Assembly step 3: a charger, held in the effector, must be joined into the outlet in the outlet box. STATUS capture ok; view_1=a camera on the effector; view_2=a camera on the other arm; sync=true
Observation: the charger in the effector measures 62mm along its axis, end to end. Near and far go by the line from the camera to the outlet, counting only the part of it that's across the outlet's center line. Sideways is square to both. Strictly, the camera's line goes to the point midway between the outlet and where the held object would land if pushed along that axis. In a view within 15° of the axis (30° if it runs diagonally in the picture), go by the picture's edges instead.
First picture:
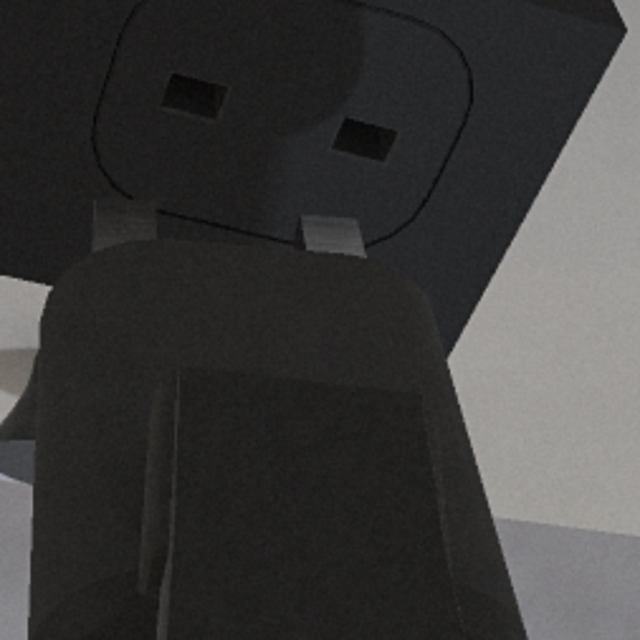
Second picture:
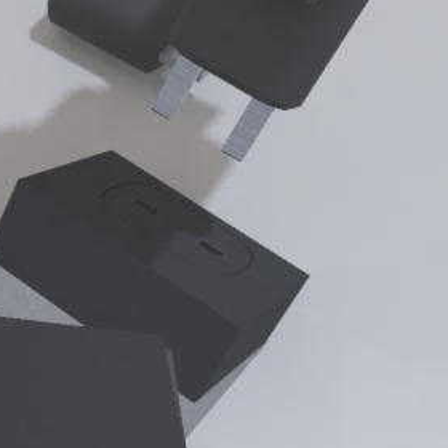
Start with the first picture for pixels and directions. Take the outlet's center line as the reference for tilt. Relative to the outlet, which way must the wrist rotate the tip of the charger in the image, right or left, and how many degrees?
Right, 2 degrees
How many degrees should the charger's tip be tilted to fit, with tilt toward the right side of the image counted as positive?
2°
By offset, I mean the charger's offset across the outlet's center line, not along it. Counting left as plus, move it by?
-7.4 mm
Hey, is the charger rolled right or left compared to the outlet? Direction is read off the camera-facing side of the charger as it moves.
Left
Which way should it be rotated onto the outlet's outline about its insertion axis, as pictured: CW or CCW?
CW
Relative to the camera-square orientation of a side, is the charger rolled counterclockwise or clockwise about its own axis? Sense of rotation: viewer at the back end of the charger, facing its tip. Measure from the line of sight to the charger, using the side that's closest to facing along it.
Clockwise
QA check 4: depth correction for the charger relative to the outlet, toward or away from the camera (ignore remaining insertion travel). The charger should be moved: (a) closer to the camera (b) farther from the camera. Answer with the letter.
b
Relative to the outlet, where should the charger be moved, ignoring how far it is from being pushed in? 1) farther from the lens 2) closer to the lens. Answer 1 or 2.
1
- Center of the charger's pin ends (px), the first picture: [224, 220]
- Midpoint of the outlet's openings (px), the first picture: [280, 120]
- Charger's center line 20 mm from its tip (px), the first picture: [239, 338]
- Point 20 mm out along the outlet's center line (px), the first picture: [291, 216]
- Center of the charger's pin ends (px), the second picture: [196, 134]
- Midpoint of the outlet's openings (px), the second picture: [178, 226]
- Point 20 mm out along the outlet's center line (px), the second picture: [212, 164]
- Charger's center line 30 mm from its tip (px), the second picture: [256, 32]
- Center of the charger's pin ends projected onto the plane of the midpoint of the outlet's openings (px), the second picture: [155, 210]
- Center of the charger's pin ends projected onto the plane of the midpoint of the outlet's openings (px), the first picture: [217, 100]
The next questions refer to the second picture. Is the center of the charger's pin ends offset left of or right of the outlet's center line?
Left
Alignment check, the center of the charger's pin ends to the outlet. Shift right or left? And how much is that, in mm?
Right, 7.8 mm
